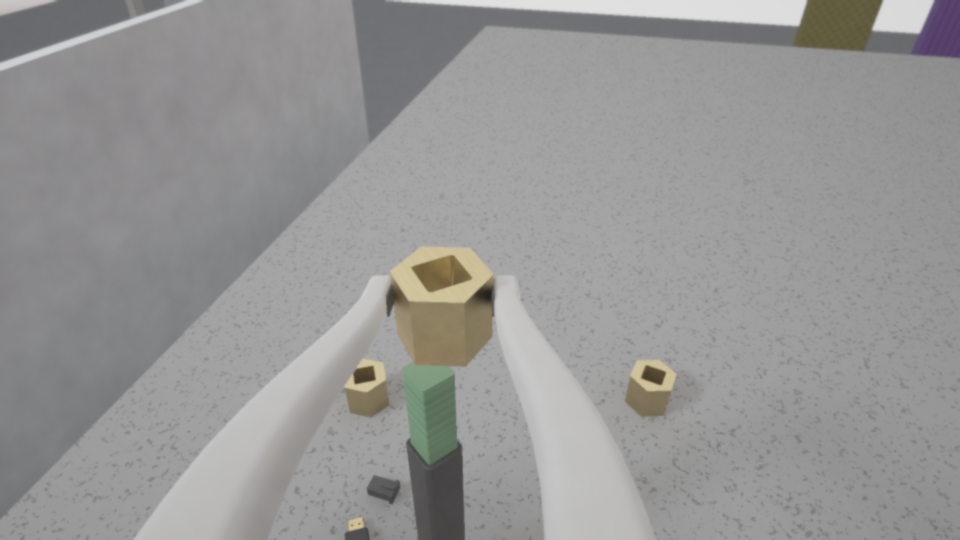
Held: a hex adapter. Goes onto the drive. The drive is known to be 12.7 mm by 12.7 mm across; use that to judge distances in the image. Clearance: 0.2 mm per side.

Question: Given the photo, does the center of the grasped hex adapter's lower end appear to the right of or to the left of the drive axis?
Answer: right

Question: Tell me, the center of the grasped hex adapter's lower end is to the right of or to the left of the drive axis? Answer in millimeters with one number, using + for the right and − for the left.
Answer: 5.7

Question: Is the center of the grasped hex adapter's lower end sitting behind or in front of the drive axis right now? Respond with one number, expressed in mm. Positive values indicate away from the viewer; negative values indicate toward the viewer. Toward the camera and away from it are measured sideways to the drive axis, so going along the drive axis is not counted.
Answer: -5.0

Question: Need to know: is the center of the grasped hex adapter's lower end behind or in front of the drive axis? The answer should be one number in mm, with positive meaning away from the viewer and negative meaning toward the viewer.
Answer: -5.0

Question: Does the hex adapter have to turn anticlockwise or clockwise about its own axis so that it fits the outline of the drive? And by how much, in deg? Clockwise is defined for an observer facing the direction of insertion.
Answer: 10° anticlockwise
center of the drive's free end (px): [428, 370]
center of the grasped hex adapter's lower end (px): [444, 336]
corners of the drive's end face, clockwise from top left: [401, 368], [433, 350], [455, 373], [422, 392]
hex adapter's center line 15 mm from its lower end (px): [442, 297]
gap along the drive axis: 19.2 mm
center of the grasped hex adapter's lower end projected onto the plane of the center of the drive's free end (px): [446, 380]
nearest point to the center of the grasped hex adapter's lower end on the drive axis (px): [424, 326]
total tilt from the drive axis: 0°
